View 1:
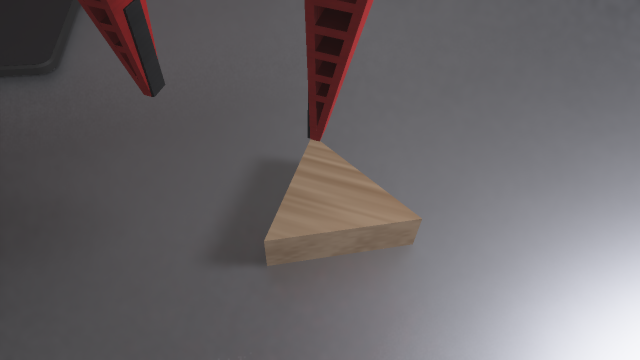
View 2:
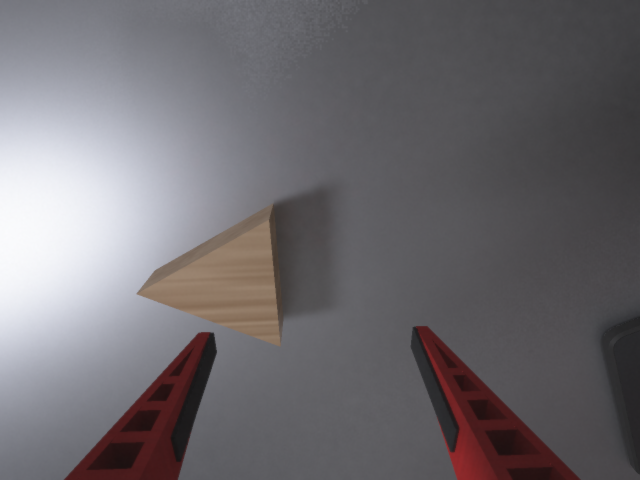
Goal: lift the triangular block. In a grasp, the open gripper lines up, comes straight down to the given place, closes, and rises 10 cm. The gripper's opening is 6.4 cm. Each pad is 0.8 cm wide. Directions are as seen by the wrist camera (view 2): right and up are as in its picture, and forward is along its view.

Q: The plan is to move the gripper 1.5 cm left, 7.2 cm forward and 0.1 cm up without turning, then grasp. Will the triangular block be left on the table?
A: Yes
